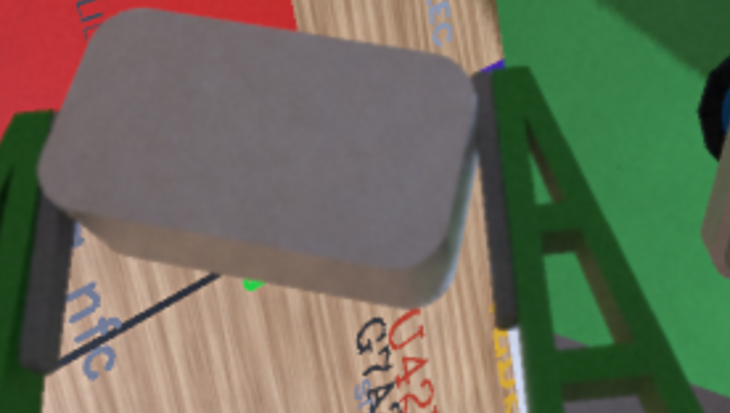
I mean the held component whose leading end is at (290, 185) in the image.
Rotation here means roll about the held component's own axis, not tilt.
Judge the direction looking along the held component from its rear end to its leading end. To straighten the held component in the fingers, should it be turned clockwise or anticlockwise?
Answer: Anticlockwise
